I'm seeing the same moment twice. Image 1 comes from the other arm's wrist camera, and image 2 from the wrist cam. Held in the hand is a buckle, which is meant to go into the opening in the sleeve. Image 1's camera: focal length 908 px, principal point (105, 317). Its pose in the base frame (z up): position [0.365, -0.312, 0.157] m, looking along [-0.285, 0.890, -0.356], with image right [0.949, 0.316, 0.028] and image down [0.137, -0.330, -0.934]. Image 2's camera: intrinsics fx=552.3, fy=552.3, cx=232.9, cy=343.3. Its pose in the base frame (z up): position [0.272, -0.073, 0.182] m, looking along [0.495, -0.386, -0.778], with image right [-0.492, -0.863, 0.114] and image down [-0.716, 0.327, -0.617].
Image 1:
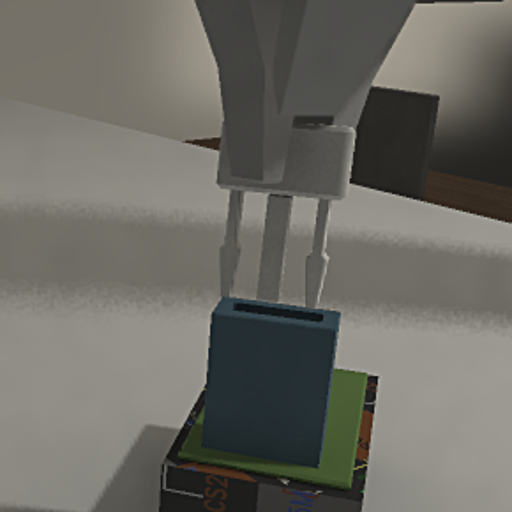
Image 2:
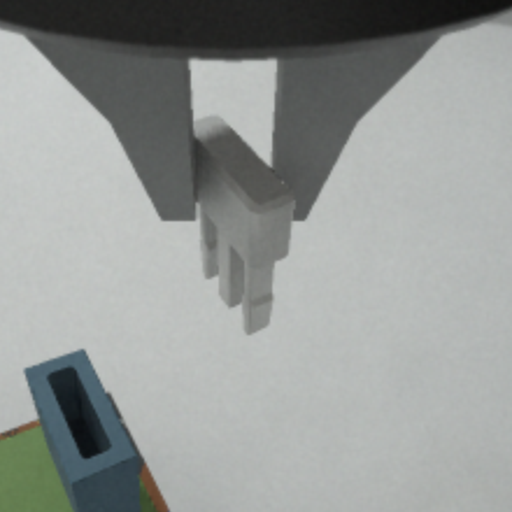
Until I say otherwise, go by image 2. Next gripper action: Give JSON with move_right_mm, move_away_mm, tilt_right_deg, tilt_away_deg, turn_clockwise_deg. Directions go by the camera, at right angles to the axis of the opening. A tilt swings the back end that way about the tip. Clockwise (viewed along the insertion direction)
{"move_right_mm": -34.4, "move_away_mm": -19.0, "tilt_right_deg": 7, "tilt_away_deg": 3, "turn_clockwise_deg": 0}
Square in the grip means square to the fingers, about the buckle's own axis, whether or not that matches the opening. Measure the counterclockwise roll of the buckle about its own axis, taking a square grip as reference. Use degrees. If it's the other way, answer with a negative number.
30
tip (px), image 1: (268, 300)
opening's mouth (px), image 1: (276, 311)
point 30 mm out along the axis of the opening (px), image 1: (288, 200)
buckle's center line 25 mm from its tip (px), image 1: (281, 184)
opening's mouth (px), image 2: (78, 410)
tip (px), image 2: (235, 298)
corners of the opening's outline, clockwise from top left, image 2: (45, 374), (73, 364), (113, 448), (83, 461)
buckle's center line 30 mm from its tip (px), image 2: (235, 193)
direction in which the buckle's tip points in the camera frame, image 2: [0.00, 0.57, 0.82]
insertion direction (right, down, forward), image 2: [-0.11, 0.62, 0.78]
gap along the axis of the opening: 16.7 mm
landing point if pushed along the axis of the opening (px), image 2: (227, 344)
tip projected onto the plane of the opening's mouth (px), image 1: (261, 370)
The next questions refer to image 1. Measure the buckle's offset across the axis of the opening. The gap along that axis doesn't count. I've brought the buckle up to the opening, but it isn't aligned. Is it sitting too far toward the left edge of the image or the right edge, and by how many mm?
The left edge, 2.2 mm
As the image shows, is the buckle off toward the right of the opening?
No
